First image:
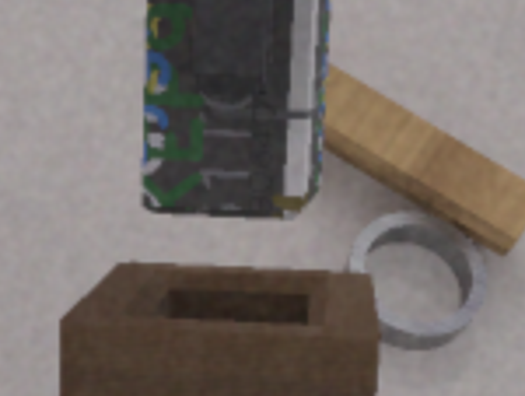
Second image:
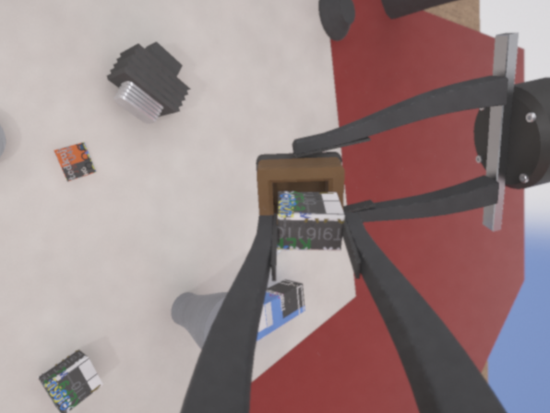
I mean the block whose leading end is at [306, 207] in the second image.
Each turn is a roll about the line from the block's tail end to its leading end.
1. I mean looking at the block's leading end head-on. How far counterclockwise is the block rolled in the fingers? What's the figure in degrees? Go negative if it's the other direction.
3.3

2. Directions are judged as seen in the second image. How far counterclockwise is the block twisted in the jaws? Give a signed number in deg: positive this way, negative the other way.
-3.3
